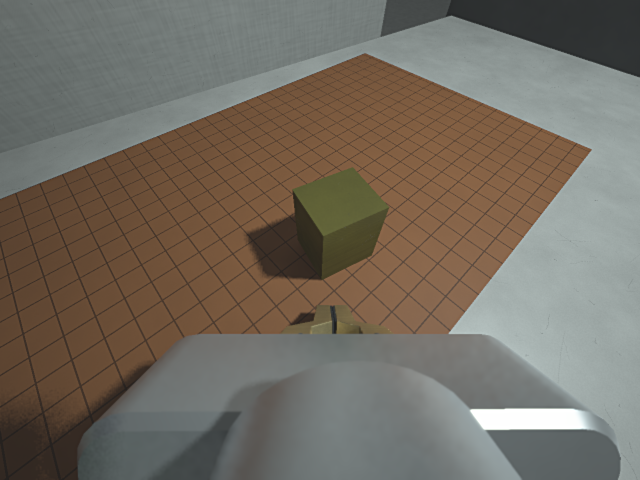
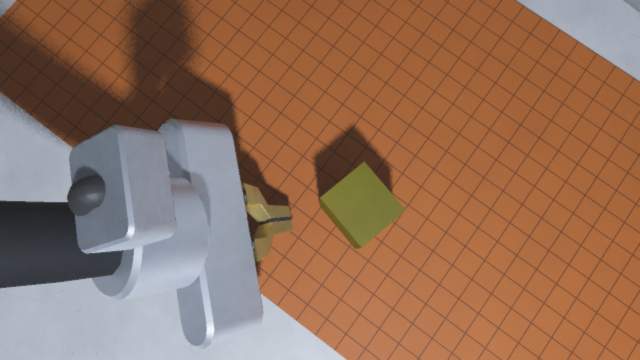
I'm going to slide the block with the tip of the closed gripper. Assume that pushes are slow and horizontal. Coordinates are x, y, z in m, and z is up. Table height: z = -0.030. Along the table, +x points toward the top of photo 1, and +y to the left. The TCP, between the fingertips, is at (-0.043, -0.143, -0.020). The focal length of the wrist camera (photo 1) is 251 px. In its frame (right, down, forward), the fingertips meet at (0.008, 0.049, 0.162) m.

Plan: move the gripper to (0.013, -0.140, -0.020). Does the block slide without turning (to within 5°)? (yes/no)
no
